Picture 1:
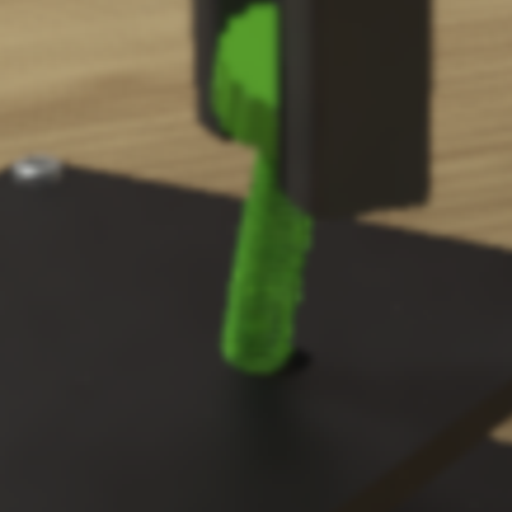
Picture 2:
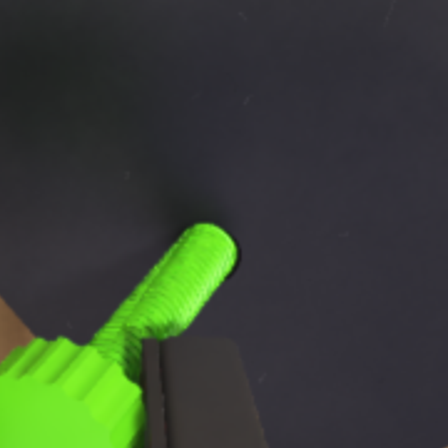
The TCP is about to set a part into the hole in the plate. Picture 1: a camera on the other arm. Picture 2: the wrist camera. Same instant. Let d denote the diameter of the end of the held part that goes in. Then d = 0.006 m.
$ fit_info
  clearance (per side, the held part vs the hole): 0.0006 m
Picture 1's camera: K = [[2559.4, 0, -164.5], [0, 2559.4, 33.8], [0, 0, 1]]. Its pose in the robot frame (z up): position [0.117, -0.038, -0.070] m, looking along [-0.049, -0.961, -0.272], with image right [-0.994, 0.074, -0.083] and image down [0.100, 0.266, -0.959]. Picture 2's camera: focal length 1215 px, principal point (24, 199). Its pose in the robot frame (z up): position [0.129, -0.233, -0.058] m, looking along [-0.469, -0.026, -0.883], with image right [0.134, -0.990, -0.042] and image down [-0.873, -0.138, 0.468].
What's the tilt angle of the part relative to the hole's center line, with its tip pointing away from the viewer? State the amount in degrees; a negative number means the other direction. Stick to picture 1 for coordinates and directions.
25
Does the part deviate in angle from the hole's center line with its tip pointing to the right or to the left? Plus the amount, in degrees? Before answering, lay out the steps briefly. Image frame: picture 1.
Tip at (254, 349)
10 mm back along its center line: (267, 275)
If it were straight, that would be at (250, 249)
The difference has a component of 16.1 px to the right
At about 11.11 px/mm, that's 16.1 / 11.11 = 1.4 mm
Its rear end leans asin(1.4 / 10) = 8° that way, so its tip points to the left
Answer: left, 8°
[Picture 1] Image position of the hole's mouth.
(273, 360)
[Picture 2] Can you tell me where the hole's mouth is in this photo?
(206, 256)
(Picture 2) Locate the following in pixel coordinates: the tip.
(209, 248)
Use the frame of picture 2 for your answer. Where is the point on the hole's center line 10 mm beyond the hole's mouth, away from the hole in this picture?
(215, 309)
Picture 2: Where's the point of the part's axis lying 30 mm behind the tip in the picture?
(78, 407)
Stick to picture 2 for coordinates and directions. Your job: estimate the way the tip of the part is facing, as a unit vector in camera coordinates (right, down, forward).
[0.48, -0.41, 0.78]
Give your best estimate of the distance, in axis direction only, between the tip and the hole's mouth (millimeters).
1.3 mm
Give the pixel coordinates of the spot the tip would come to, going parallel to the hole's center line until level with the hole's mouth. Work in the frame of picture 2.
(207, 242)
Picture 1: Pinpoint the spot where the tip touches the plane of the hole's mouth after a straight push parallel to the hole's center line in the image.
(255, 363)
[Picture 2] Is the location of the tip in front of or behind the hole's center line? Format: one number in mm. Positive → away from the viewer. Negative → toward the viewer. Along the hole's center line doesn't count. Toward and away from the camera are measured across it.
-1.7
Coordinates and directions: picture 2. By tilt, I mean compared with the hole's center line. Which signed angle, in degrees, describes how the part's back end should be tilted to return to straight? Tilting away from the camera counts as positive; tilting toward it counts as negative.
+7°
